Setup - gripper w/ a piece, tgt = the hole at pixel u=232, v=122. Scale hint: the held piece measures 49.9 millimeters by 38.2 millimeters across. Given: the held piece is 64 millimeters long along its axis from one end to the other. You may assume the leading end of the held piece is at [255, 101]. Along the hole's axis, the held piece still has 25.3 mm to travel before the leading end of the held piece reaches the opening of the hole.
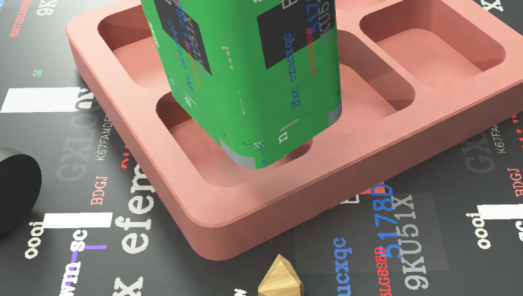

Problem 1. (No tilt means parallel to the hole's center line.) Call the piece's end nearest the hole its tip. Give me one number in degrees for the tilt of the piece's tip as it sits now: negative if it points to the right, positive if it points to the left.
-6°
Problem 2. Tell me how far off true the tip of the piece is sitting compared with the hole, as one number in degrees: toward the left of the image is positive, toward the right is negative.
-6°
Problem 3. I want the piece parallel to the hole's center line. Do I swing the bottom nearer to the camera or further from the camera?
nearer
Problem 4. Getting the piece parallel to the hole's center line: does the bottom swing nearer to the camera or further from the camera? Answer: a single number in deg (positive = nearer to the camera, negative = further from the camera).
+2
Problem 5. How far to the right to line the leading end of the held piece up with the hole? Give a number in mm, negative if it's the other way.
-8
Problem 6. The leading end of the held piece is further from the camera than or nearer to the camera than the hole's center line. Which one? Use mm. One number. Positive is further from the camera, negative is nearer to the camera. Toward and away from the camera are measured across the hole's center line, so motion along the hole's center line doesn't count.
-17
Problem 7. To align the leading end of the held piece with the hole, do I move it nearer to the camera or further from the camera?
further
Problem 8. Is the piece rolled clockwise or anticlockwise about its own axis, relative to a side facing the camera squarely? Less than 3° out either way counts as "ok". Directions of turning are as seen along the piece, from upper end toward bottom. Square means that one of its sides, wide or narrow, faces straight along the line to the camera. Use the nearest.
anticlockwise
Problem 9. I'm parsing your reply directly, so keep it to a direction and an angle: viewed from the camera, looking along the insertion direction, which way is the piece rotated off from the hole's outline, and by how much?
counterclockwise 5°
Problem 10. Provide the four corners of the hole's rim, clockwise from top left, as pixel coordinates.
[146, 100], [246, 61], [323, 146], [215, 196]
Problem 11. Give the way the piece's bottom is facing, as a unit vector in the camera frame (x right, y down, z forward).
[0.11, 0.61, 0.78]
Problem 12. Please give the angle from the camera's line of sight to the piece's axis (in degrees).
45
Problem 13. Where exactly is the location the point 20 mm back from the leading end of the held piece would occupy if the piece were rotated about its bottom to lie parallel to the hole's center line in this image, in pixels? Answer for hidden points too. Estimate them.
[252, 50]
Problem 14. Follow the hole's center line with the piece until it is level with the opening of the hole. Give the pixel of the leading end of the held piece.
[257, 155]
